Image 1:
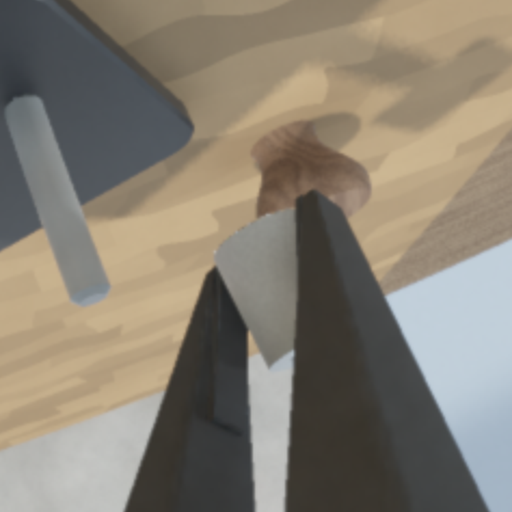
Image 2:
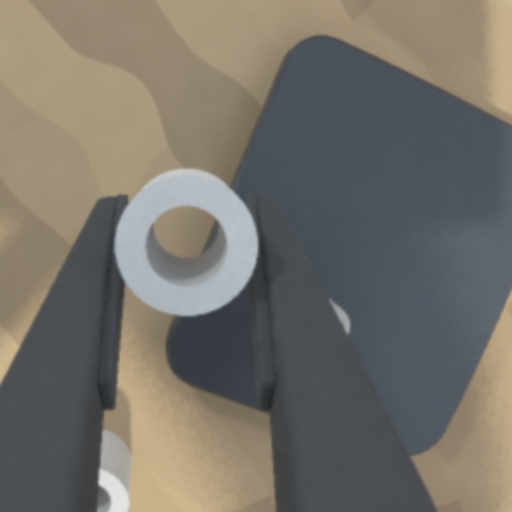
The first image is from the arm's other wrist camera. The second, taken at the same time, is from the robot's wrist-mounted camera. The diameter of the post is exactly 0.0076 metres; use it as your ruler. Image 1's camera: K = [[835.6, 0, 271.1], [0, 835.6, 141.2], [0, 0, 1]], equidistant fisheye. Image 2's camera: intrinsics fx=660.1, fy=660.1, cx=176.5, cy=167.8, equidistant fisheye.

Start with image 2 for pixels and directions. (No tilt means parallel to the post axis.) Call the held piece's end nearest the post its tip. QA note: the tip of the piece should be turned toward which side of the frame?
Left
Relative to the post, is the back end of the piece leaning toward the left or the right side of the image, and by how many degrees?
Toward the left side, 2.6 degrees
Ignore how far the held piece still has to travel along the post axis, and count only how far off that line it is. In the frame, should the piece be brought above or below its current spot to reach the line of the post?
Below
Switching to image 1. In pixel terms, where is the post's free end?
(93, 299)
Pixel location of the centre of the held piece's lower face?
(261, 235)
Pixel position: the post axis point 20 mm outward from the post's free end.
(136, 408)
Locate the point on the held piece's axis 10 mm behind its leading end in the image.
(287, 286)
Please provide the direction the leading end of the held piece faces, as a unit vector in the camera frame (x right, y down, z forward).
[-0.44, -0.81, 0.39]
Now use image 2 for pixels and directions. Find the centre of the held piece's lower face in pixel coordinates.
(186, 225)
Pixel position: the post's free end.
(330, 329)
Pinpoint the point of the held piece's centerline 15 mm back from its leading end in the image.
(186, 239)
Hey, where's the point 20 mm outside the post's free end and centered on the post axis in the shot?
(366, 367)
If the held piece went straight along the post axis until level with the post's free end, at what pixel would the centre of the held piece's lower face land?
(185, 224)
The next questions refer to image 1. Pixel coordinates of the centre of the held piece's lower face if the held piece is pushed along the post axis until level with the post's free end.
(257, 227)
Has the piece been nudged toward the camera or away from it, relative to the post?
Toward it
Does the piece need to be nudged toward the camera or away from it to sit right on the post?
Away from it
